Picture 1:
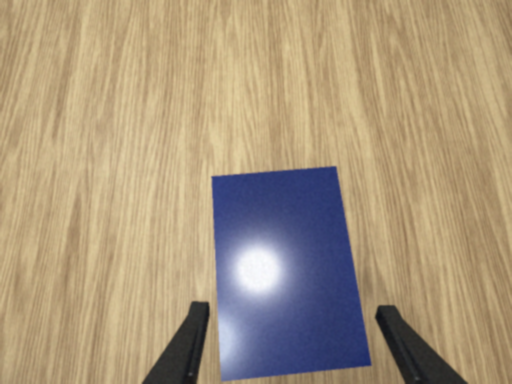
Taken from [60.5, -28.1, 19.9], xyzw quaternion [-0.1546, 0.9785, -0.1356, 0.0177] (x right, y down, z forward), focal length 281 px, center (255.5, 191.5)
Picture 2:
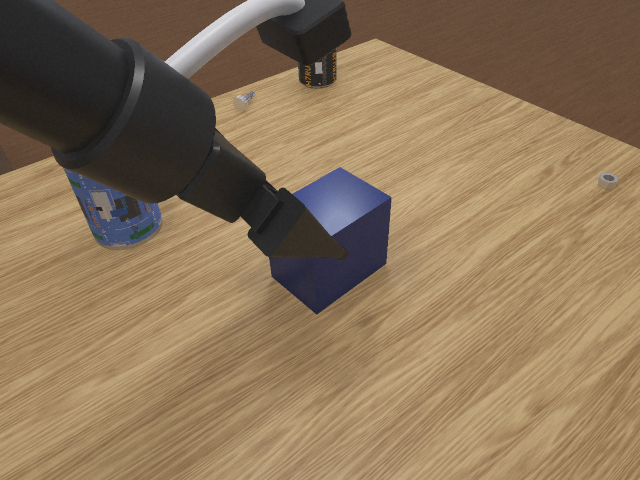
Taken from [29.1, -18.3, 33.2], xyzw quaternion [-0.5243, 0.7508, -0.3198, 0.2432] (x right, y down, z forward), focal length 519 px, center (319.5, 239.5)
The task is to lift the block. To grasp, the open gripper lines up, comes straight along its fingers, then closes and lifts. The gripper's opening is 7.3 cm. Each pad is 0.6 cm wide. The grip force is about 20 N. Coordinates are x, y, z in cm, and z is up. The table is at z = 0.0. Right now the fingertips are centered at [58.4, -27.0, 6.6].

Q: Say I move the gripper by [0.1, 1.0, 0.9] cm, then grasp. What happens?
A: It's held firmly, and lifts cleanly.

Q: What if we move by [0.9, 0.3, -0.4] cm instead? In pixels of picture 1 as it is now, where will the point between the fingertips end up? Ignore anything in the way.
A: [271, 308]

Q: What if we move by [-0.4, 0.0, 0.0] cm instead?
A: [301, 312]

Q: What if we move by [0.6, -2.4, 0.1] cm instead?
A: [294, 251]

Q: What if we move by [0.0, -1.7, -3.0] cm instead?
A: [294, 270]

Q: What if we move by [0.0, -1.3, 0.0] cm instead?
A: [300, 279]

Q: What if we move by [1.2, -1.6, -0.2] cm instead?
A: [276, 265]

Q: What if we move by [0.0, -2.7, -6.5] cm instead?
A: [291, 256]

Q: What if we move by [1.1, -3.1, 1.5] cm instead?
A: [292, 230]
